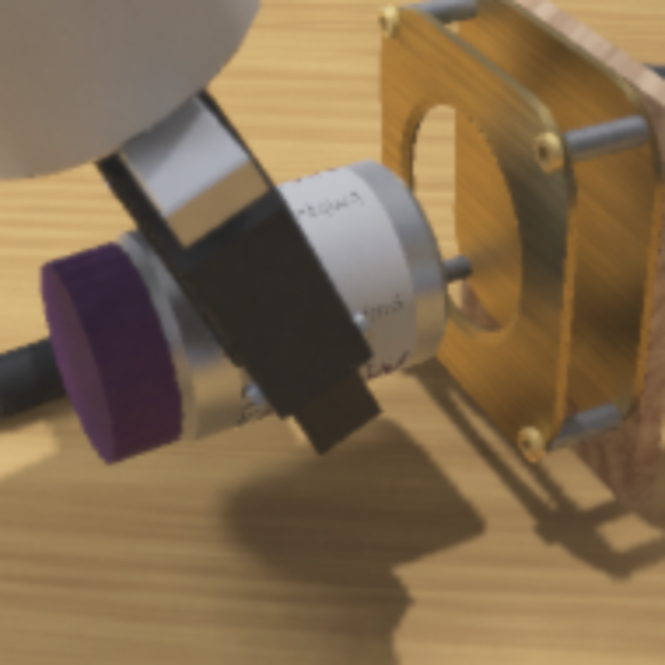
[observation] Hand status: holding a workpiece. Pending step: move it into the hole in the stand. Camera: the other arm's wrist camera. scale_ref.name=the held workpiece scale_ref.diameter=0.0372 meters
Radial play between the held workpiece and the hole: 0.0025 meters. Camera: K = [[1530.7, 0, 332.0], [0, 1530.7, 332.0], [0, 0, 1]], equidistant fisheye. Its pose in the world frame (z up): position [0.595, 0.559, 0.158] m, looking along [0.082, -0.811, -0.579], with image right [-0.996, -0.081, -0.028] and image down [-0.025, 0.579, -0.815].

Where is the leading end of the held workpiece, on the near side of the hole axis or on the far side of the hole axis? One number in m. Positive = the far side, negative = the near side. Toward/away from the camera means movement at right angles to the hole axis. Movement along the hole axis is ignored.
0.0012
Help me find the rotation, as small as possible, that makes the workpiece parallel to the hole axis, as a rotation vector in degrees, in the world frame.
[1, -1, -2]
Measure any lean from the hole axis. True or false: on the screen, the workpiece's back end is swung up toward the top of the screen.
False
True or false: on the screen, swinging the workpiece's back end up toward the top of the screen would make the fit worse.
False
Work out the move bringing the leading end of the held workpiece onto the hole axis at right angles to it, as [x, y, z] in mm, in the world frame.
[0.6, -1.0, 3.8]
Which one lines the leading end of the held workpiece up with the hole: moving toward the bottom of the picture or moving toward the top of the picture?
Up
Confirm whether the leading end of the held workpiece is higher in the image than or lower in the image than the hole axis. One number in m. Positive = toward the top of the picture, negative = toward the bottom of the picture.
-0.0037
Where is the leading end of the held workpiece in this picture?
(402, 257)
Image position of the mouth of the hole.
(457, 221)
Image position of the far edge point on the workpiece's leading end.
(369, 266)
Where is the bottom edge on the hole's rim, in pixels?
(488, 334)
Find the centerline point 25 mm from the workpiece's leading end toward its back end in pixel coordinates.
(275, 299)
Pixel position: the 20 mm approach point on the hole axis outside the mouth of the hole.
(357, 247)
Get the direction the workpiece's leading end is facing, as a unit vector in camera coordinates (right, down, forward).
[0.89, -0.30, 0.33]
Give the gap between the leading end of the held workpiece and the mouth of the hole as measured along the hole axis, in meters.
0.0117
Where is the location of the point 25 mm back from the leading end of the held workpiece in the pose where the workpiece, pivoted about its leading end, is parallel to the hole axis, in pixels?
(272, 293)
